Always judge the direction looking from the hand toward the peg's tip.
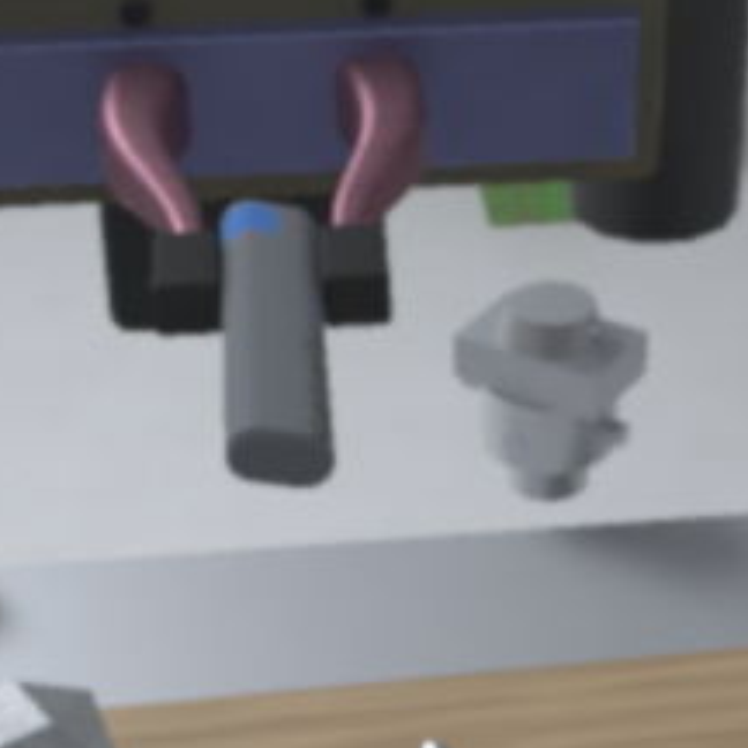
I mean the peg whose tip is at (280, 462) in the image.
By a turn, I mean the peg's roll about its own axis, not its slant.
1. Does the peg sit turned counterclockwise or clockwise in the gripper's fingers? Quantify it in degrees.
13 deg counterclockwise
